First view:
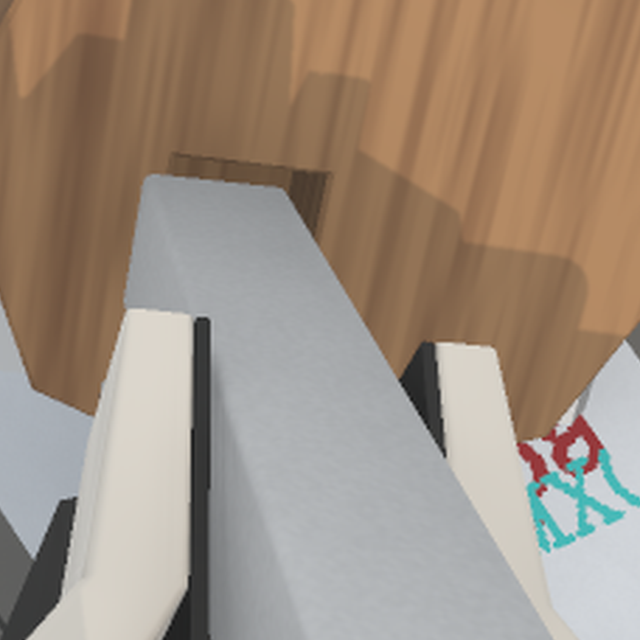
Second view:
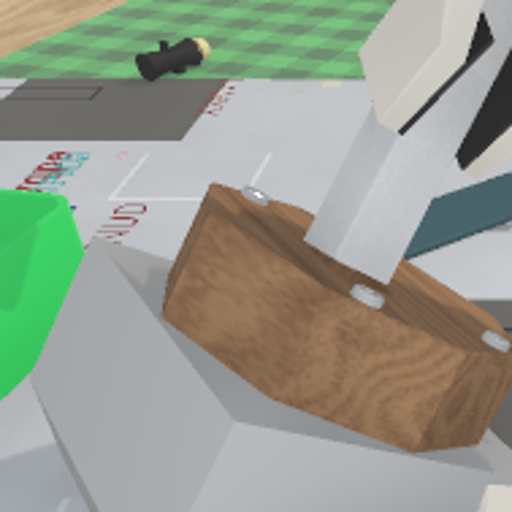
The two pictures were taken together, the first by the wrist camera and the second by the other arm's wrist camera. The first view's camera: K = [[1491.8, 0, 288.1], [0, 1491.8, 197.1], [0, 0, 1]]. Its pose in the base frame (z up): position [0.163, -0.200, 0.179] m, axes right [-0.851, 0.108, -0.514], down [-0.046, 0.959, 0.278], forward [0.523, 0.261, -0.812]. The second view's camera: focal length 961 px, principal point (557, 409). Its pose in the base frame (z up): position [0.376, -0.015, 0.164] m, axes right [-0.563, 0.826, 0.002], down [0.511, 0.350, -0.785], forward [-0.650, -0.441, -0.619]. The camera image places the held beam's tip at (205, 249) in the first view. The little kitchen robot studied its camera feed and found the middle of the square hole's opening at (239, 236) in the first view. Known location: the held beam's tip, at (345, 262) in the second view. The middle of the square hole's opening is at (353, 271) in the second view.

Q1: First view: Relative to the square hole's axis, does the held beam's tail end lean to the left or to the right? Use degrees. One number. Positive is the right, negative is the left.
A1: 7

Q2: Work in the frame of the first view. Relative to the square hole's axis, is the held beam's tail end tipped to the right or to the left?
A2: Right

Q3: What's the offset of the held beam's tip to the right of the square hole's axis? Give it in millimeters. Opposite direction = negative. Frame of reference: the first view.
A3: -4

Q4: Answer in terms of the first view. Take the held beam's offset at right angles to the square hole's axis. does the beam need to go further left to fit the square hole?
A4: no

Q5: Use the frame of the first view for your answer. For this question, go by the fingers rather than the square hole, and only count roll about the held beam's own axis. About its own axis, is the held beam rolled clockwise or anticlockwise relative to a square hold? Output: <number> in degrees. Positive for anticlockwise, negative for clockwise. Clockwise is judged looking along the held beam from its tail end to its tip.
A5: 0

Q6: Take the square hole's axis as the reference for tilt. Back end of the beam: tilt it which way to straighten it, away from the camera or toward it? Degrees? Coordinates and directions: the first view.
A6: Away from the camera, 5°

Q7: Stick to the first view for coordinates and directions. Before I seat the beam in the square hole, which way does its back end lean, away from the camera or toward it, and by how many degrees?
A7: Toward the camera, by 5 degrees.
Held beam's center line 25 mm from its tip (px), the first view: (249, 356)
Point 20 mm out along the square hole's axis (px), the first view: (255, 336)
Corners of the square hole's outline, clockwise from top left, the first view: (175, 158), (328, 176), (300, 309), (153, 294)
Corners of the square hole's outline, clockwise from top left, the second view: (307, 246), (364, 267), (398, 296), (340, 275)
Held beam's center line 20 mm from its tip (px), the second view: (388, 179)
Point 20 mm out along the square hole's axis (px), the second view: (394, 190)
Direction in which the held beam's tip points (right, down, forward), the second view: [-0.47, 0.88, 0.07]
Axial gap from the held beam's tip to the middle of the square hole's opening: 2 mm
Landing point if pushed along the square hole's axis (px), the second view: (342, 268)
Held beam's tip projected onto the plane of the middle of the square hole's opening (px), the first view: (204, 242)
